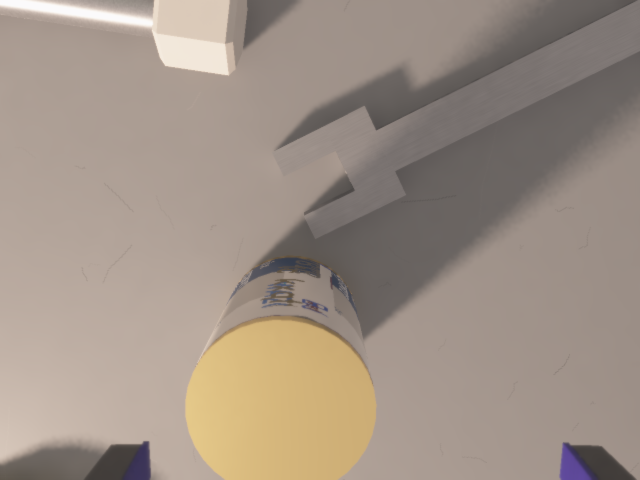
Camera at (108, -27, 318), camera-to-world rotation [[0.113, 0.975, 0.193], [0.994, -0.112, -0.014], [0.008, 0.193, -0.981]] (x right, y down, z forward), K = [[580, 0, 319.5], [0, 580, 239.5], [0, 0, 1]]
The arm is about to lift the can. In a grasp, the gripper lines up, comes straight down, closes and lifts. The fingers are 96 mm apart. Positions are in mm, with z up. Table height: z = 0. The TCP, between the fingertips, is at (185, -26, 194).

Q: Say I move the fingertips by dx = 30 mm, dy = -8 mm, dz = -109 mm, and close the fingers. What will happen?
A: A finger hits the can on the way in.
